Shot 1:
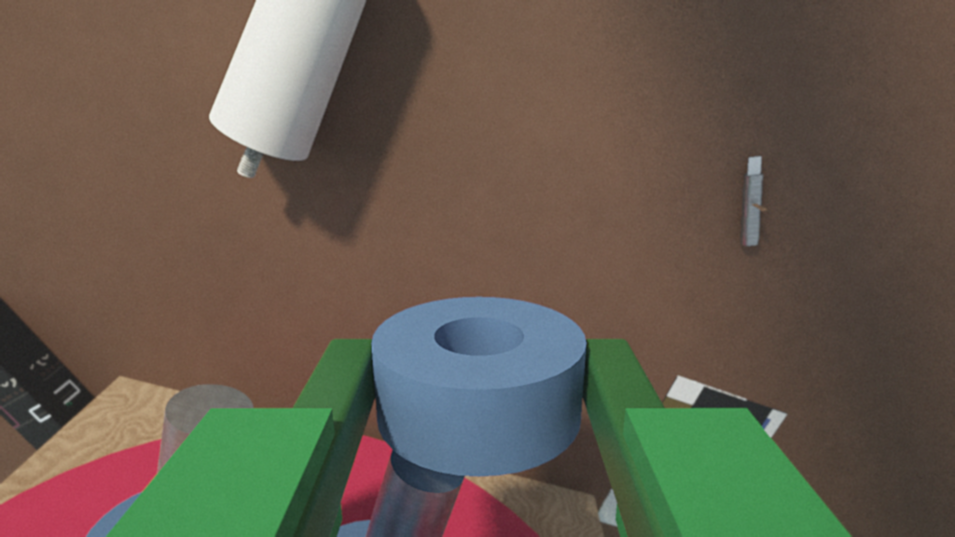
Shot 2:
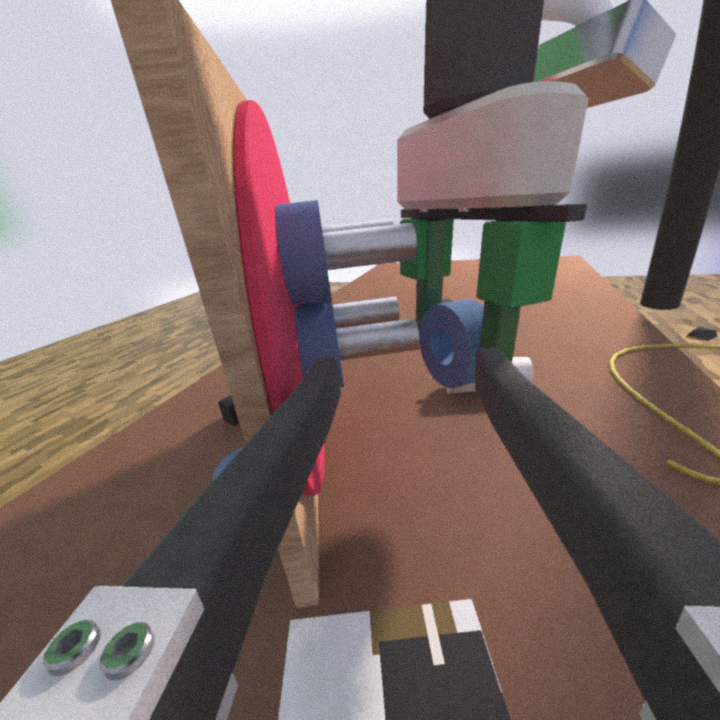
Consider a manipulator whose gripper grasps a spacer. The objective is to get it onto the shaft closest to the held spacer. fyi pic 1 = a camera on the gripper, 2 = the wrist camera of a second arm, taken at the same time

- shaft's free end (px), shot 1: (428, 463)
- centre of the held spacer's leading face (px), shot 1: (478, 410)
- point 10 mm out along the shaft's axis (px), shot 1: (438, 432)
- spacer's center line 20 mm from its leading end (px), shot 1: (478, 341)
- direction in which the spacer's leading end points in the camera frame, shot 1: [0.00, 0.95, 0.31]
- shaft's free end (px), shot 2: (415, 334)
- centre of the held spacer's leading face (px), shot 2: (442, 347)
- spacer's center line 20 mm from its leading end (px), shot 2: (468, 341)
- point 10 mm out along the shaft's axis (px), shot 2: (430, 332)
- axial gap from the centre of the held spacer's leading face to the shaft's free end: 0.0143 m
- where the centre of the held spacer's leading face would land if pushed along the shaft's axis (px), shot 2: (419, 350)
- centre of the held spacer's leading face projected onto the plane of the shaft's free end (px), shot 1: (463, 453)
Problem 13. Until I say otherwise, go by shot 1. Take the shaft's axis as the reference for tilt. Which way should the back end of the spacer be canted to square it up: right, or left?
It should be canted right.
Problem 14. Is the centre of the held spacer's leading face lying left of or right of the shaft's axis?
right
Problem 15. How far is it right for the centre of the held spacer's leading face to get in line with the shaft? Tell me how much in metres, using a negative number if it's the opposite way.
-0.0078
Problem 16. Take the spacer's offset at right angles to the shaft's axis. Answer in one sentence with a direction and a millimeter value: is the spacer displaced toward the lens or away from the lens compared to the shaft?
It is displaced 8.5 mm away from the lens.
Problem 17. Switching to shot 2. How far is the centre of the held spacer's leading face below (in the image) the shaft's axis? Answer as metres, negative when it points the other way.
+0.0101
